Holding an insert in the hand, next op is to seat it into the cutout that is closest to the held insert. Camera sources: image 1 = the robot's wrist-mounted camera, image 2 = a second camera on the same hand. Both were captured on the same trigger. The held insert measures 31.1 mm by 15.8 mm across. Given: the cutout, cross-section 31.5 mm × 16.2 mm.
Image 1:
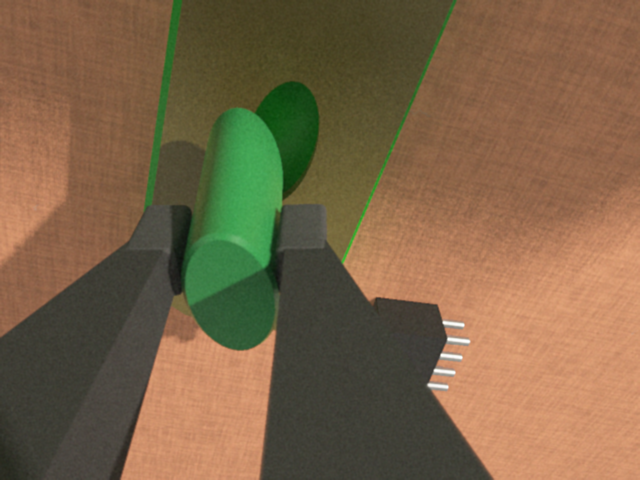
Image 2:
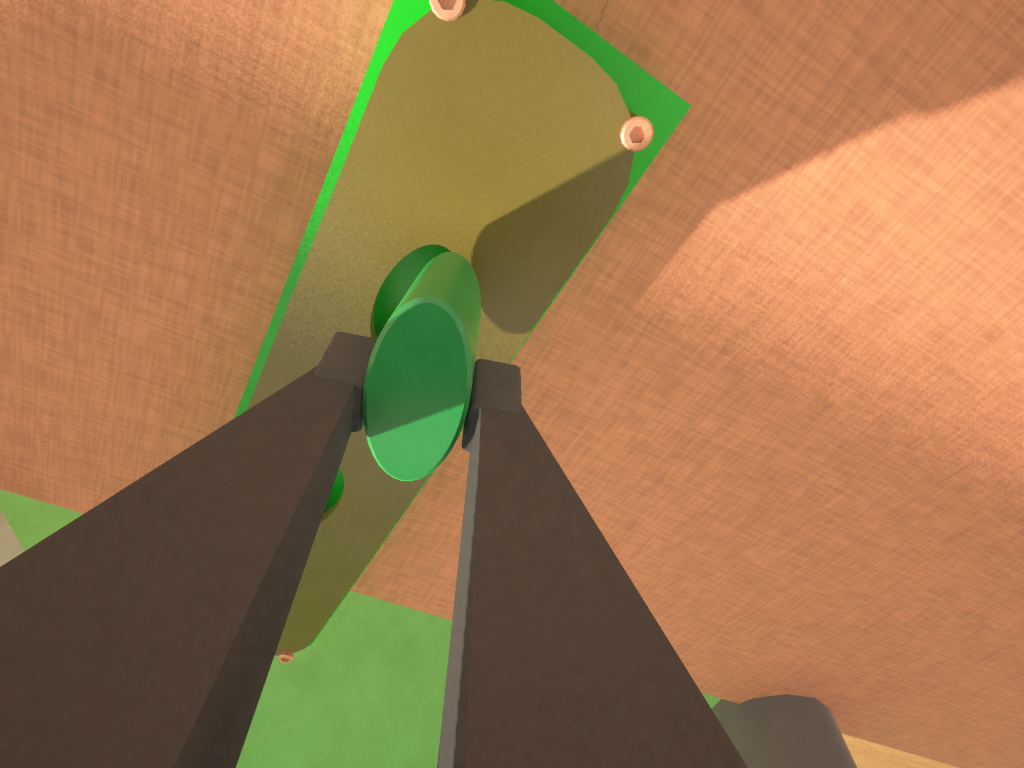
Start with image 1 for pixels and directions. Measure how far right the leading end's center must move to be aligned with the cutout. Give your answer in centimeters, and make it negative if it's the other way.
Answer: +0.6
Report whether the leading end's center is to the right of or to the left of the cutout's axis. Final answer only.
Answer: left
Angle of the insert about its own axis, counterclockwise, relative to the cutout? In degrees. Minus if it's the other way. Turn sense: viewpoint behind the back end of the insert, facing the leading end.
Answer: +17.9
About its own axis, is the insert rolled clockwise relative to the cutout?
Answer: no
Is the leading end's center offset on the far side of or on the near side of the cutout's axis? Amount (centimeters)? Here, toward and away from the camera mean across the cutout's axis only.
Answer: 0.3 cm to the far side
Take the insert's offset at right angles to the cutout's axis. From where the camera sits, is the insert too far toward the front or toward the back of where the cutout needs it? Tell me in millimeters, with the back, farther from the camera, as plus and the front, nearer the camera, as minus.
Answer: +3 mm
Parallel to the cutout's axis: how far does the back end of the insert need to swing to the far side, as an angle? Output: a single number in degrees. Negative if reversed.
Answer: -9.8
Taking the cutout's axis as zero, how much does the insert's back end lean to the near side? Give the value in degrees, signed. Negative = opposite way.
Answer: -9.8
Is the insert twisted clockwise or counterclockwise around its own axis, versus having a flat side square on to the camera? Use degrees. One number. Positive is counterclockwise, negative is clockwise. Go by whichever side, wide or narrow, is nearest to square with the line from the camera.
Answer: +10.7
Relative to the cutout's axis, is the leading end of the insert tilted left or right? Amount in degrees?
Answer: 4.4° left
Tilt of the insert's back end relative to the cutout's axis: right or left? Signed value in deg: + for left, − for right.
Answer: -4.4
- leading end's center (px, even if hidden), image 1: x=245, y=169
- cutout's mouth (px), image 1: x=279, y=147
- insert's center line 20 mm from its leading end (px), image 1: x=238, y=235
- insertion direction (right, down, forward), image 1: [-0.01, -0.57, 0.82]
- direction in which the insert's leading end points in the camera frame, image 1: [-0.04, -0.71, 0.70]
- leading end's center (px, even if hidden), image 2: x=441, y=324
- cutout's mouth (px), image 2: x=413, y=306
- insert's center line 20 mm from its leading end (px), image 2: x=429, y=359
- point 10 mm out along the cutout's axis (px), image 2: x=406, y=327
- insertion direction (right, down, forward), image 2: [-0.01, -0.57, 0.82]
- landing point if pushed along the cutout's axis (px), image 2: x=445, y=307
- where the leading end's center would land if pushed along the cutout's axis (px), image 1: x=249, y=153
